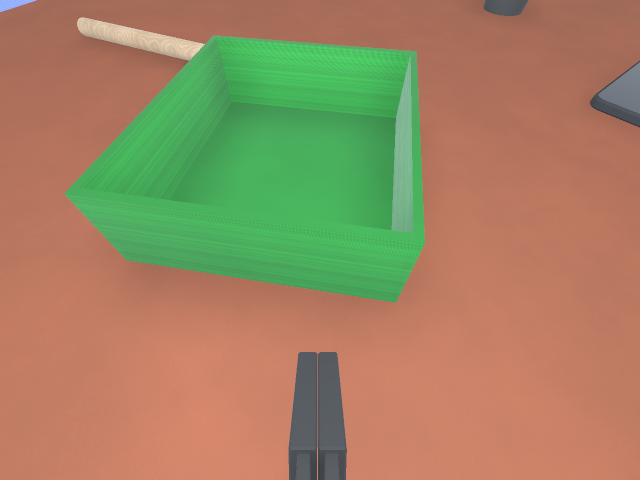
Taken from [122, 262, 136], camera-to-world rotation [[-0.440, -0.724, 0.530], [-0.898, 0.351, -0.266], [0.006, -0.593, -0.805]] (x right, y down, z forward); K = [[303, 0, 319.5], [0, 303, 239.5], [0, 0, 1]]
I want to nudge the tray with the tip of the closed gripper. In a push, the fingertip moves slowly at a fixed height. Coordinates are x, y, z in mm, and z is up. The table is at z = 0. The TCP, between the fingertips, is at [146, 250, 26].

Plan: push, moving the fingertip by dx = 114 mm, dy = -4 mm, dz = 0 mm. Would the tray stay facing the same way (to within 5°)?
No.

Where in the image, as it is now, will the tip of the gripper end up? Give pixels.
[234, 166]

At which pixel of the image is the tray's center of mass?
[288, 155]

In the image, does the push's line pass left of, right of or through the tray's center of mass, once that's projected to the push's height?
Left of it

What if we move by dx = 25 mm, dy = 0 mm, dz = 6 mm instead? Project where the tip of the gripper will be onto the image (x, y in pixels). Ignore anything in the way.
[288, 299]

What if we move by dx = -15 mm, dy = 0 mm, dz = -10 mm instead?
[336, 416]

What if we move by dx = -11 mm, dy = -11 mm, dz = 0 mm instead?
[361, 384]
